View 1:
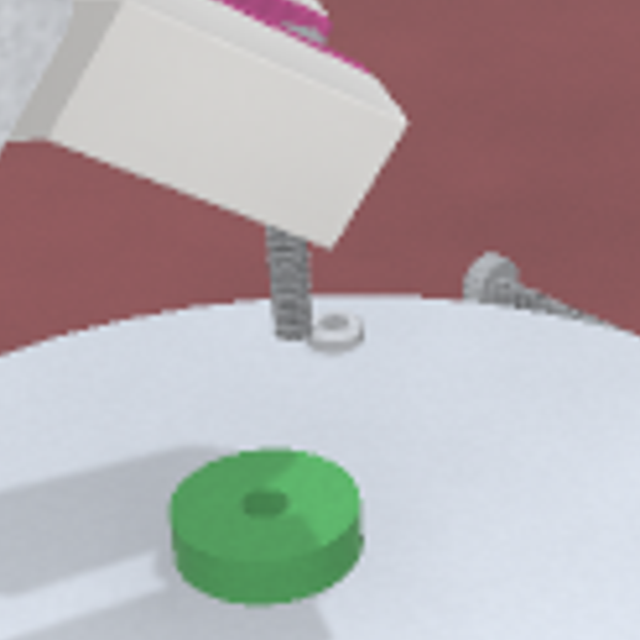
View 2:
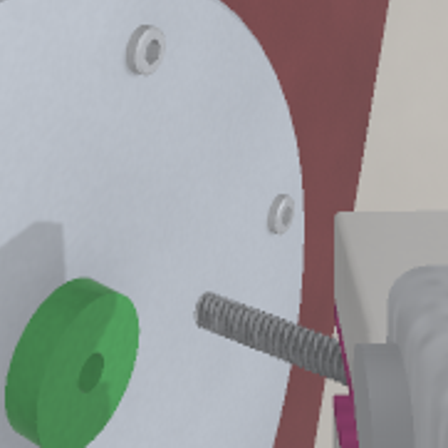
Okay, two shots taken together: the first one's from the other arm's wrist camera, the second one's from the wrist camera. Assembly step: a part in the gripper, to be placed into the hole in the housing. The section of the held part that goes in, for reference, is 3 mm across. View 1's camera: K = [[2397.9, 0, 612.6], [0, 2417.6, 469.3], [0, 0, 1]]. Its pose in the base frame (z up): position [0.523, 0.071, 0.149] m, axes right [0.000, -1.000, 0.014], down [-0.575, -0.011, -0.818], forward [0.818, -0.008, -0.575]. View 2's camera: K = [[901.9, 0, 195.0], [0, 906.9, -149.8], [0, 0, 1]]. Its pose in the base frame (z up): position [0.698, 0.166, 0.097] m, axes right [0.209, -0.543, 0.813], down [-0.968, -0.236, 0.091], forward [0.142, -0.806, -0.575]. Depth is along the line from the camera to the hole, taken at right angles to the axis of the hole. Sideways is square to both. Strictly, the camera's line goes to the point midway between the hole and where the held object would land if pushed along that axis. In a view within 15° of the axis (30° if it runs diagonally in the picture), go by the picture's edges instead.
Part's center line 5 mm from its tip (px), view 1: (289, 270)
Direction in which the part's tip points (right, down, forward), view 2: [-0.82, -0.03, 0.58]
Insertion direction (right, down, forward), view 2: [-0.81, -0.09, 0.57]
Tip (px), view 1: (294, 332)
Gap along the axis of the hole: 9.0 mm

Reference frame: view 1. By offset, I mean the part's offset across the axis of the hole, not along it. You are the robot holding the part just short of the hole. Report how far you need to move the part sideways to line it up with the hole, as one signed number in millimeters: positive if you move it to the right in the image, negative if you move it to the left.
-3.0 mm

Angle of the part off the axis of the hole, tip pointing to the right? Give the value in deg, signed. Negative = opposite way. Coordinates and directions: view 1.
0
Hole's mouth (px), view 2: (91, 372)
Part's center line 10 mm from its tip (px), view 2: (304, 347)
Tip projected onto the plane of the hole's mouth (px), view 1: (301, 436)

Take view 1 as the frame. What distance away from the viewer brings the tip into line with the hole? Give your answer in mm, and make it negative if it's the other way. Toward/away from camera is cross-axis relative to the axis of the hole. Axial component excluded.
-8.2

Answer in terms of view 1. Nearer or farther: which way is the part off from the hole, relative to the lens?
Farther
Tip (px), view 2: (203, 308)
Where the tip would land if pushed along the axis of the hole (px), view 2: (123, 271)
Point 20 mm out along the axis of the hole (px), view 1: (244, 261)
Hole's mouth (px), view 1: (265, 503)
